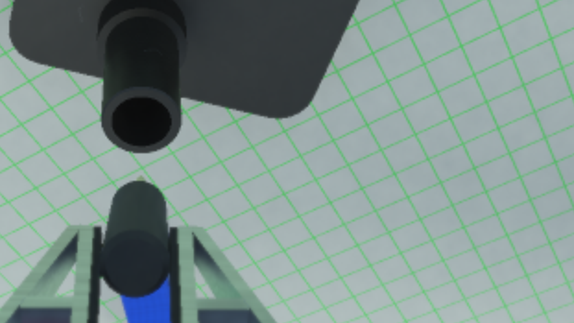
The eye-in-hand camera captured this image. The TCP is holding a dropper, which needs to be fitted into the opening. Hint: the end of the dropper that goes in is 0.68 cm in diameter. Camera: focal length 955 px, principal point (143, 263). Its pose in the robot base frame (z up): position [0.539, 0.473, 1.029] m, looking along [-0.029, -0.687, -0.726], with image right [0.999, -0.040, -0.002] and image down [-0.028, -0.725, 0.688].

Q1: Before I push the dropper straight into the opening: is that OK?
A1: Not yet. Swing the dropper's back end 28° away from the camera, pivoting on its tip. Move the dropper 0.0055 m toward the camera. Then guide it straight in.
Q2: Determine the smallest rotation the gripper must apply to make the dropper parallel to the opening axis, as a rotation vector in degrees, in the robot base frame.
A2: [28, -1, 0]
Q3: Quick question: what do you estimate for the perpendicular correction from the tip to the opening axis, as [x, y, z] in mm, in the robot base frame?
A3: [0.3, 5.5, 0.0]
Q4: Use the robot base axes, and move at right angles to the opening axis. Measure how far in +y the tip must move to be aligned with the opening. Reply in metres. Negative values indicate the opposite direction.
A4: 0.0055
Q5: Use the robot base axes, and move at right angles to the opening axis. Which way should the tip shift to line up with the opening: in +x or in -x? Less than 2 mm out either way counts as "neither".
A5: neither
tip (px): (140, 178)
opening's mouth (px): (141, 122)
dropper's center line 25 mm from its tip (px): (139, 203)
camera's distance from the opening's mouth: 20.1 cm
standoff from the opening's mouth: 0.0121 m
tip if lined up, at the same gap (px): (141, 157)
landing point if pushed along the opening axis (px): (141, 143)
